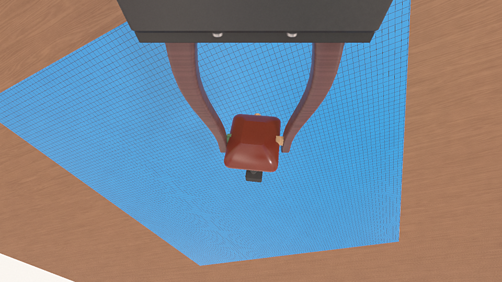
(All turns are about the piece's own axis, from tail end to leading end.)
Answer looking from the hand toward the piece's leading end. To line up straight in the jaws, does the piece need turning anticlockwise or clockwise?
anticlockwise
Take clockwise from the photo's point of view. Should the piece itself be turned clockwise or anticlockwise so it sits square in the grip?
anticlockwise
